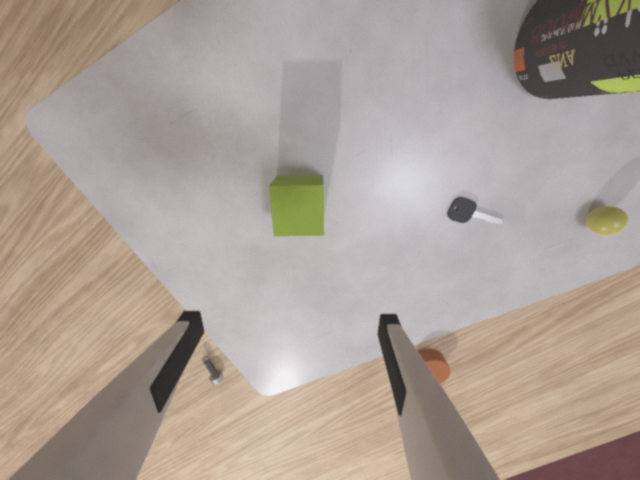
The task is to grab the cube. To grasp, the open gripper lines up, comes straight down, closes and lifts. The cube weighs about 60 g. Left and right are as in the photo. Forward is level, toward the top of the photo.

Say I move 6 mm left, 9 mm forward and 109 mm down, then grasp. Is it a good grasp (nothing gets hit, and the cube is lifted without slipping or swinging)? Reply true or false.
false
